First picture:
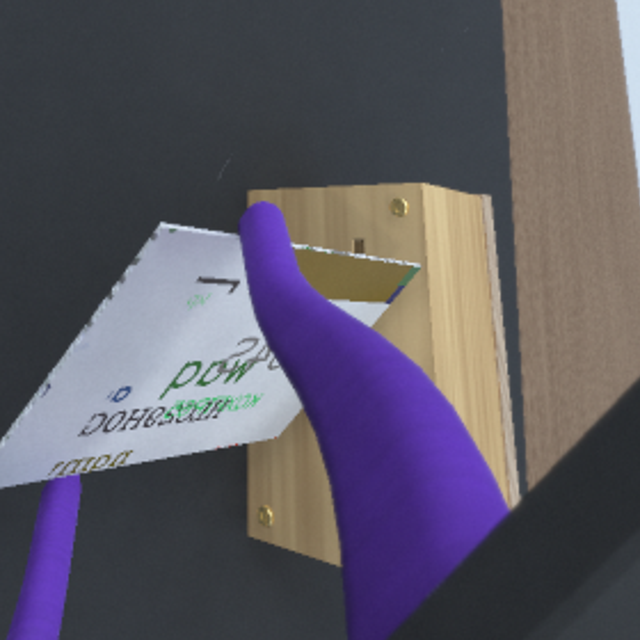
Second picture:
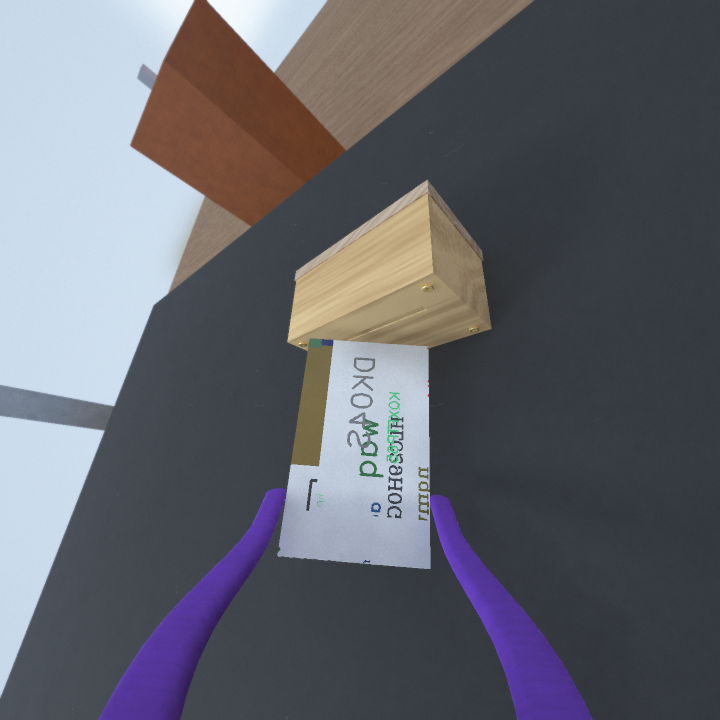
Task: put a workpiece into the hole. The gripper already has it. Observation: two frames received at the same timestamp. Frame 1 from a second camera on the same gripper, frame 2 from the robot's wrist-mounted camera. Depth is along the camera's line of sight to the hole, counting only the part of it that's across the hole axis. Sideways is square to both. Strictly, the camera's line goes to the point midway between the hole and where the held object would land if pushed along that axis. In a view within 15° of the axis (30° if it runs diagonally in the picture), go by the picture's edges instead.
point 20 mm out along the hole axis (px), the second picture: (370, 370)
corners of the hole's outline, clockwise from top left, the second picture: (327, 345), (422, 306), (425, 309), (331, 347)
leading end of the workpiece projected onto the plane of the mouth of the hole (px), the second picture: (369, 332)
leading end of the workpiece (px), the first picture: (346, 353)
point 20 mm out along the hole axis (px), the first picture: (318, 373)

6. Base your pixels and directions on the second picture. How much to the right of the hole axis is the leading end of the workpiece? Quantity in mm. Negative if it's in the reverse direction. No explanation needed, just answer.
-0.9

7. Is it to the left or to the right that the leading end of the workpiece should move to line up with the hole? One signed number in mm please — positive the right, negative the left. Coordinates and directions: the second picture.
0.9

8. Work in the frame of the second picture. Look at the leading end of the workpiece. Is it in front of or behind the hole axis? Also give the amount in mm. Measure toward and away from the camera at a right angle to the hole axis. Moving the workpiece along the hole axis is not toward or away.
behind, 3.0 mm
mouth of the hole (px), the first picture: (363, 365)
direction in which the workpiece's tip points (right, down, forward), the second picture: [0.07, -0.92, 0.38]

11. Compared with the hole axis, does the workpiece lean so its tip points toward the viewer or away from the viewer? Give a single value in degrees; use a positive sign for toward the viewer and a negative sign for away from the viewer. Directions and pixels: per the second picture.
1
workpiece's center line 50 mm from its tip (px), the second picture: (360, 456)
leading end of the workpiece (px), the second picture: (368, 342)
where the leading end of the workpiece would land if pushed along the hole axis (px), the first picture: (356, 352)
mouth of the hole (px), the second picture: (371, 329)
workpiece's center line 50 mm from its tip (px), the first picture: (211, 359)

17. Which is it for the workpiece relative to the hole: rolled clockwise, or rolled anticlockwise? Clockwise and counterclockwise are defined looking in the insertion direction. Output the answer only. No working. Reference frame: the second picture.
clockwise

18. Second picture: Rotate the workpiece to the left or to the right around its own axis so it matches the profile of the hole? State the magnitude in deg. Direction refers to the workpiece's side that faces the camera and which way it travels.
left, 43 deg
